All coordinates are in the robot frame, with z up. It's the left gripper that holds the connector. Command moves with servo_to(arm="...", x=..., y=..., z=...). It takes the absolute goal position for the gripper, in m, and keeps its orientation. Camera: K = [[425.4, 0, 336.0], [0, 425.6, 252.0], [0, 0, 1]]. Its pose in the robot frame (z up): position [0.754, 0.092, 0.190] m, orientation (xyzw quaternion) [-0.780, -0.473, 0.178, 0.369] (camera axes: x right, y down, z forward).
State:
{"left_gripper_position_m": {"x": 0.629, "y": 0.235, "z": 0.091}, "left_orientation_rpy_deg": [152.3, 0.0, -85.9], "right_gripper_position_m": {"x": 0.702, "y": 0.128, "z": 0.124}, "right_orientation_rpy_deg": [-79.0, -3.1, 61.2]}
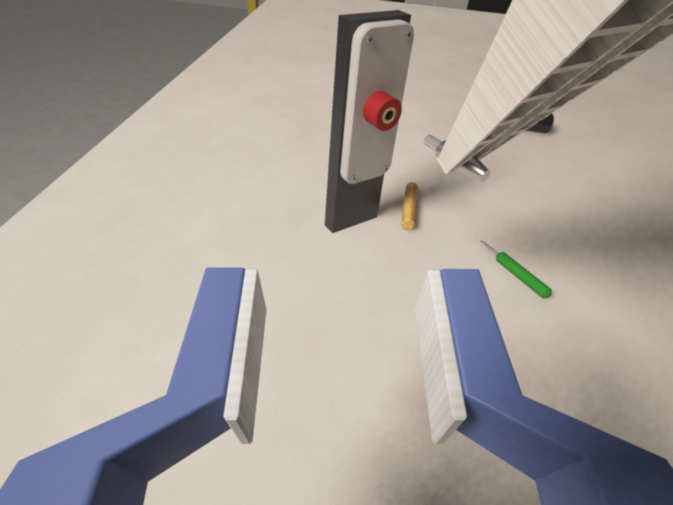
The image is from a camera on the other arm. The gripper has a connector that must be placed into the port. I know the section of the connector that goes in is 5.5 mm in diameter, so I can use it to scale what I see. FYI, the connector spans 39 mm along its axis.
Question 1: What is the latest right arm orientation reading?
[-79.0, -3.1, 61.2]

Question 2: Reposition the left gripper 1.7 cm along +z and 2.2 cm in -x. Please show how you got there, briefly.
Now at {"x": 0.629, "y": 0.235, "z": 0.091}
Move by {"x": -0.022, "y": 0.000, "z": 0.017}
x: 0.629 - 0.022 = 0.607
y: 0.235 + 0.000 = 0.235
z: 0.091 + 0.017 = 0.108
Answer: servo_to(arm="left", x=0.607, y=0.235, z=0.108)

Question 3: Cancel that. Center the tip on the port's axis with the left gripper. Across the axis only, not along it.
servo_to(arm="left", x=0.629, y=0.239, z=0.088)
